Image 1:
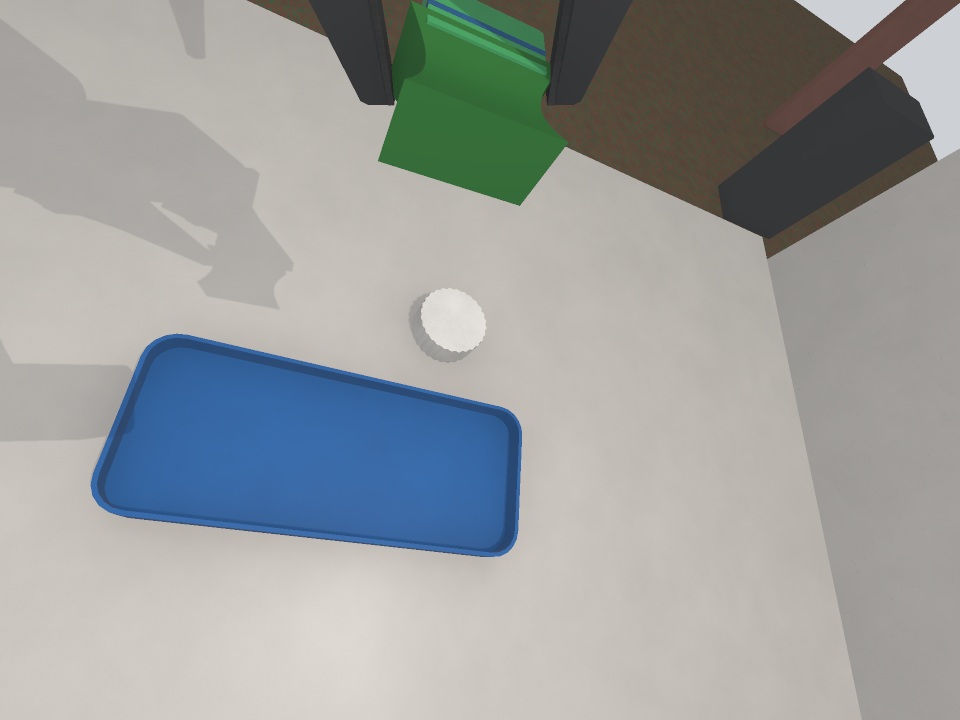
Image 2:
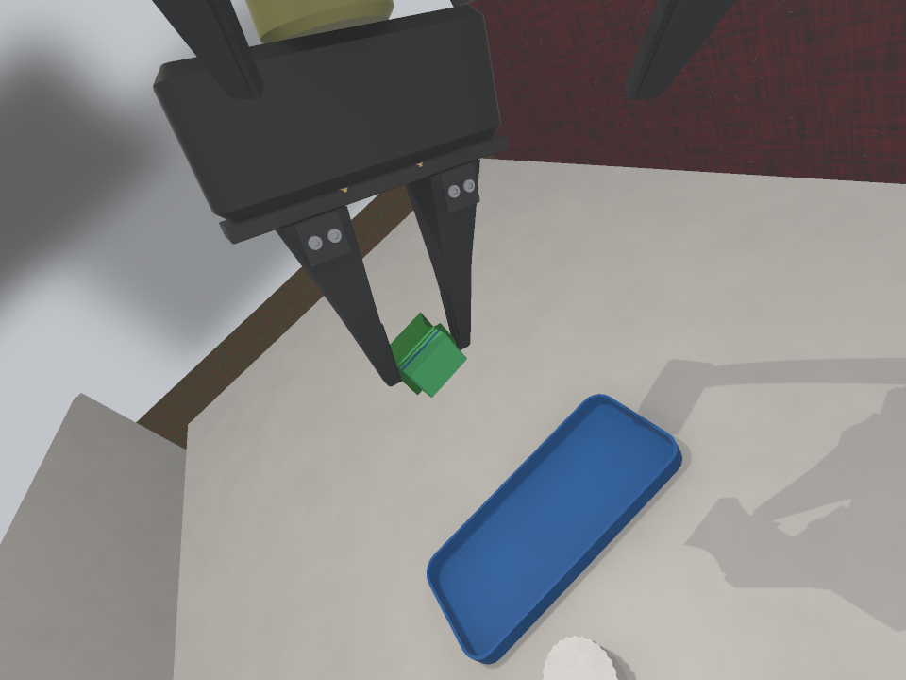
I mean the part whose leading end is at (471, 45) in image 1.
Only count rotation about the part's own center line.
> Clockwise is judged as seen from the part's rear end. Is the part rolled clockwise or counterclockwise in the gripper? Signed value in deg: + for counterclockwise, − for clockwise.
-23

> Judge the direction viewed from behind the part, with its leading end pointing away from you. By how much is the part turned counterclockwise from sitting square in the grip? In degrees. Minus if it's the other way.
-23

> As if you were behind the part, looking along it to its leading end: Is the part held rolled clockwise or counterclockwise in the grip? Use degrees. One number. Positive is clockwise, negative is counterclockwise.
23

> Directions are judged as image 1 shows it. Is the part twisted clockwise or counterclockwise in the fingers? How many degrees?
23 deg clockwise

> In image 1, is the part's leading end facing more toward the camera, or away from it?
Away
